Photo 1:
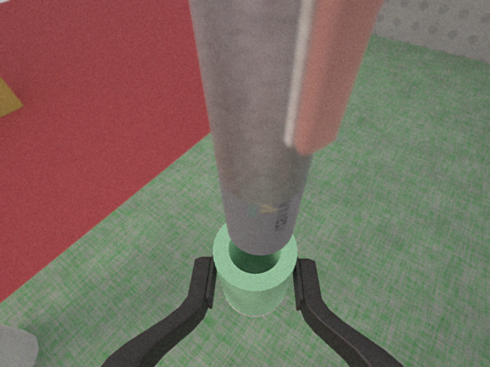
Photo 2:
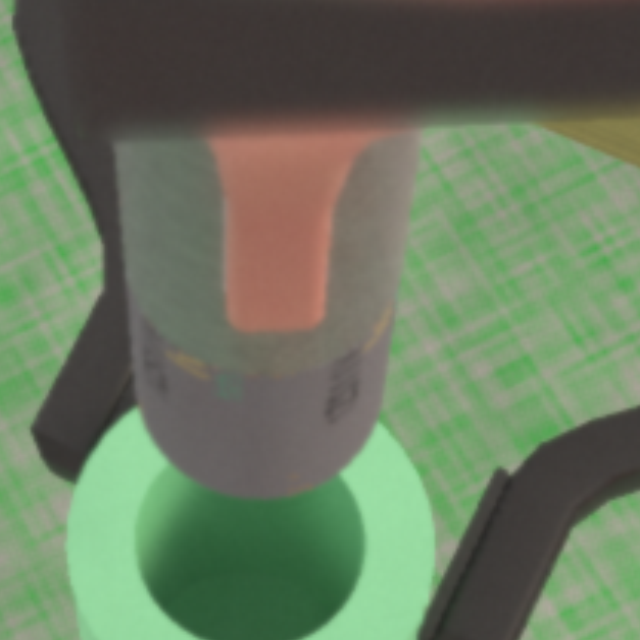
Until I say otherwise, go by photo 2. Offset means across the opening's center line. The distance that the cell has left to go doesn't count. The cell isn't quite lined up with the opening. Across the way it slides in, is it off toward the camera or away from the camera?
away
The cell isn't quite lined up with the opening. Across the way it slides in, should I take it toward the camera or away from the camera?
toward
